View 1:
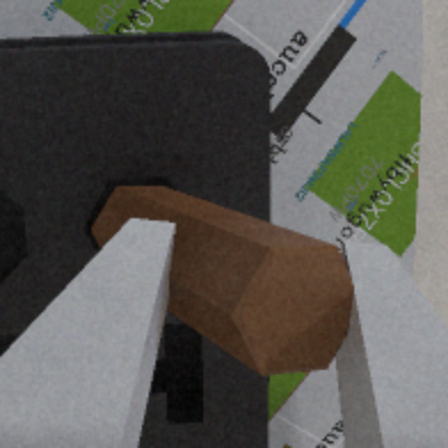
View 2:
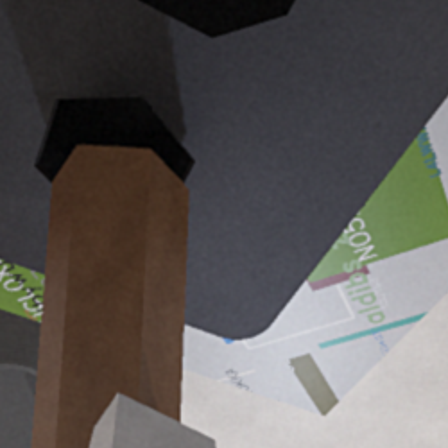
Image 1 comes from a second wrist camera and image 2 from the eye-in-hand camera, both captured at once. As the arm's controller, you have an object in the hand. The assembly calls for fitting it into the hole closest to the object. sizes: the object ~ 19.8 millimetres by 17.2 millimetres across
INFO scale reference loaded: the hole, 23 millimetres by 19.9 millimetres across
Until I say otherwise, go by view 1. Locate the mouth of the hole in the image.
(140, 227)
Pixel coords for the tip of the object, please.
(137, 228)
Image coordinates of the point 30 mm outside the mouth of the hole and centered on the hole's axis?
(151, 279)
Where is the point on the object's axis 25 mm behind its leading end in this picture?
(181, 251)
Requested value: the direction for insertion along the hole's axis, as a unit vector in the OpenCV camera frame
[-0.13, -0.22, 0.97]
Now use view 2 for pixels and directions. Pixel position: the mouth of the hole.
(114, 163)
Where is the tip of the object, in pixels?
(121, 181)
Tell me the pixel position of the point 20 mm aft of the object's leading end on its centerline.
(114, 307)
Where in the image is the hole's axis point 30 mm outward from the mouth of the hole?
(92, 315)
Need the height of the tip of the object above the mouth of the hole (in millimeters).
4
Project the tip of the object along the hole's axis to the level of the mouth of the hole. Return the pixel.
(123, 162)
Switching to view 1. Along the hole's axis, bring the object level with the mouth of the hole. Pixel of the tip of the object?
(136, 222)
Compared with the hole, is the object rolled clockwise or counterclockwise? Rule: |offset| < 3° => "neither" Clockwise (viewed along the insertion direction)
clockwise
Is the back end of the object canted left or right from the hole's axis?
right
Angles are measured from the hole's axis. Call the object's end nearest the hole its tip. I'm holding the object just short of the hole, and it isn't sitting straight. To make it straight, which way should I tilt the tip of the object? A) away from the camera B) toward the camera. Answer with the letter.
B
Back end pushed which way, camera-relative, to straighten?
Away from the camera.
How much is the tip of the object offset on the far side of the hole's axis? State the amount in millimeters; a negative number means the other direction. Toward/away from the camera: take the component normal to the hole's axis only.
-1
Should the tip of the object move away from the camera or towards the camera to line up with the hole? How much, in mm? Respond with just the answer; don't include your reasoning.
1 mm away
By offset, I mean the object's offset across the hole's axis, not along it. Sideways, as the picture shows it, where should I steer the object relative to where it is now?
Further right
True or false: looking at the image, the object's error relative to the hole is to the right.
False
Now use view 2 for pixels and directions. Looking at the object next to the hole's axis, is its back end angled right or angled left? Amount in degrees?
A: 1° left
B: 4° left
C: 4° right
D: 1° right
C
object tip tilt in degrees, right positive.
-4
